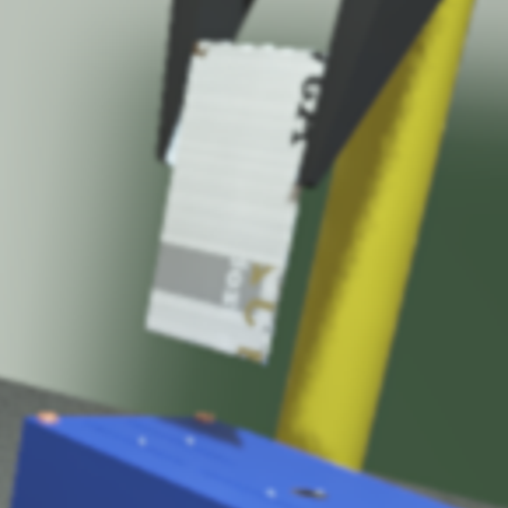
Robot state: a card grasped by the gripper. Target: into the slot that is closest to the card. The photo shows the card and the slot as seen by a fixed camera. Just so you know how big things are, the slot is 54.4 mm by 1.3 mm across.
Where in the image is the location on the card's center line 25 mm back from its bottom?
[218, 262]

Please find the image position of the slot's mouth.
[178, 441]

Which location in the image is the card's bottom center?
[203, 345]

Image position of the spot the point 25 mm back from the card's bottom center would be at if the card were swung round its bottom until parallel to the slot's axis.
[219, 262]

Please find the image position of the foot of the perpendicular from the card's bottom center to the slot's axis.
[197, 345]

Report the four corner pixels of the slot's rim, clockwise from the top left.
[129, 422], [132, 422], [232, 462], [228, 462]

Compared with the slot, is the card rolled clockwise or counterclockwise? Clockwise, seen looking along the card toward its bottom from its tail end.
counterclockwise

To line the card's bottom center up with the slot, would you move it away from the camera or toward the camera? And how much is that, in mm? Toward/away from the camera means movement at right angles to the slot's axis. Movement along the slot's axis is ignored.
Hard to tell from this view: somewhere between 7.0 mm toward and 17.0 mm away. I'd look again from closer, or from another side.

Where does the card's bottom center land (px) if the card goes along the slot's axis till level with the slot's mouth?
[184, 441]
